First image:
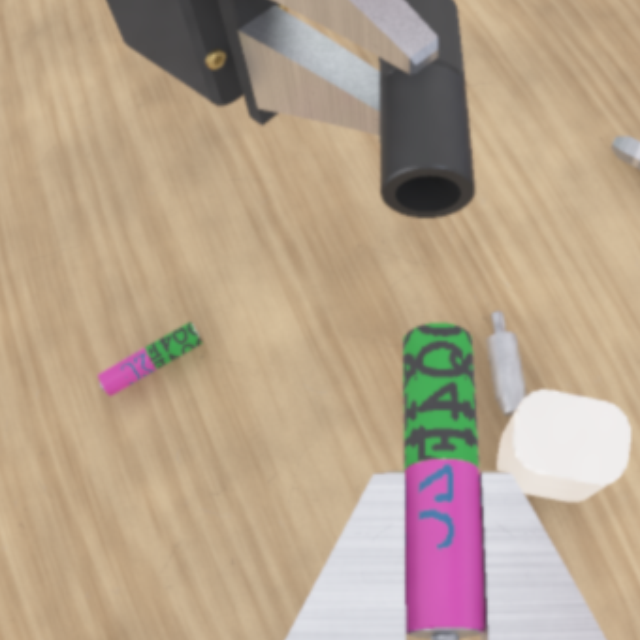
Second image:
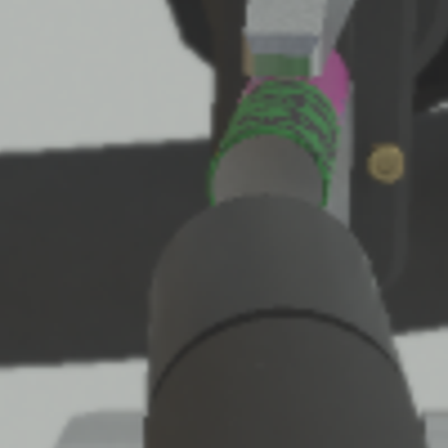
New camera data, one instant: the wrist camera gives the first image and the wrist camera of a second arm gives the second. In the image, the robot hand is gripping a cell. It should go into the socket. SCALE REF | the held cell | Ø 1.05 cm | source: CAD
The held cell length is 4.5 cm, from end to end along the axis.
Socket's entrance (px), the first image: (428, 194)
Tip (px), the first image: (437, 339)
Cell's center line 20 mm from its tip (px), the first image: (441, 462)
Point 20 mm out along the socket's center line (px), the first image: (432, 299)
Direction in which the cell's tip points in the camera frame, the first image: [0.00, -0.94, 0.35]
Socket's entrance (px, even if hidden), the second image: (263, 300)
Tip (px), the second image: (267, 187)
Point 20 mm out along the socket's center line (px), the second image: (252, 218)
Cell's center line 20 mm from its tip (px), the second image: (284, 133)
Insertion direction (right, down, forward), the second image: [0.00, 0.39, -0.92]
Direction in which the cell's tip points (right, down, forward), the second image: [-0.13, 0.38, -0.92]
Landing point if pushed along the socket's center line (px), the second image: (286, 295)
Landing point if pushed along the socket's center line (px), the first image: (430, 188)
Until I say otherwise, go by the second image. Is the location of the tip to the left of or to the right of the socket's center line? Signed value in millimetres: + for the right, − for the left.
1.7
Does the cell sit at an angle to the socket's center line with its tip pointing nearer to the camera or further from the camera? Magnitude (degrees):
Nearer, 2°
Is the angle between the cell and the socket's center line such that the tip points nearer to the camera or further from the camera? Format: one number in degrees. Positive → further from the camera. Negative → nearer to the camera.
-2
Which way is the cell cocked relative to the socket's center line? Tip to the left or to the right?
Left
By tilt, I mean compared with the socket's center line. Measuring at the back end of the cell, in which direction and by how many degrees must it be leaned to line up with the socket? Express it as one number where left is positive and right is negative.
+7°
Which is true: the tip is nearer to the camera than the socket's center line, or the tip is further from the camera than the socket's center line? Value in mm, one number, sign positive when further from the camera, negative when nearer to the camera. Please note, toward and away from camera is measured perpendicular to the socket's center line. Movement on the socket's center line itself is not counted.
-0.1
